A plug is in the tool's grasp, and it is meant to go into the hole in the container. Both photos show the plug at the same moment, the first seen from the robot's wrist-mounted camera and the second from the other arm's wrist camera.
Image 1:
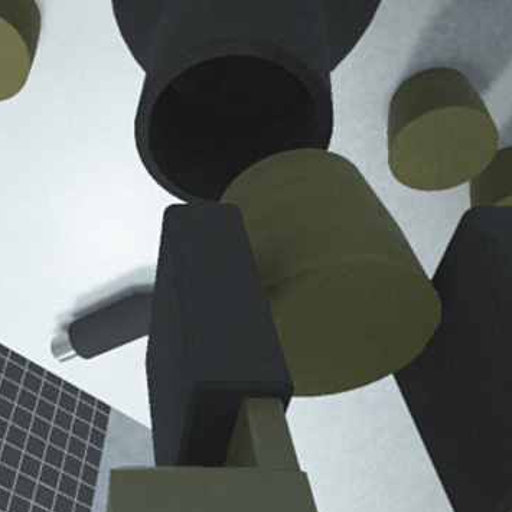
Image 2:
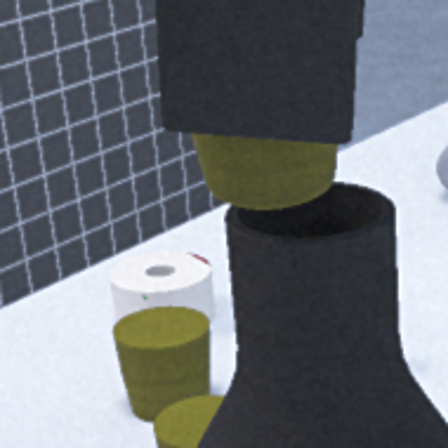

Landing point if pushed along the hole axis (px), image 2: (275, 232)
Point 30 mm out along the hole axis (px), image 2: (297, 21)
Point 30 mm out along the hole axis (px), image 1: (217, 284)
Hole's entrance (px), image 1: (230, 135)
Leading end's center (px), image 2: (271, 174)
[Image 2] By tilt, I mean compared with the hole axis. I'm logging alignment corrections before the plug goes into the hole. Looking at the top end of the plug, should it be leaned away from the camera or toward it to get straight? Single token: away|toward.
away
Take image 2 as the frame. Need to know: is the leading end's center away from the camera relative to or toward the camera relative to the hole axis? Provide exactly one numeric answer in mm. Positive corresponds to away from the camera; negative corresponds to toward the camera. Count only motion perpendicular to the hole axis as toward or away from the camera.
-8.6
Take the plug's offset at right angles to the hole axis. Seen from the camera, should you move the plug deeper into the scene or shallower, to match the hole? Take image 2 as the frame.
Deeper
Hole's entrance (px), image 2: (310, 209)
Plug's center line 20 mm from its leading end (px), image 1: (323, 321)
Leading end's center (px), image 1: (289, 210)
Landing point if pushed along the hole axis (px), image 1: (289, 170)
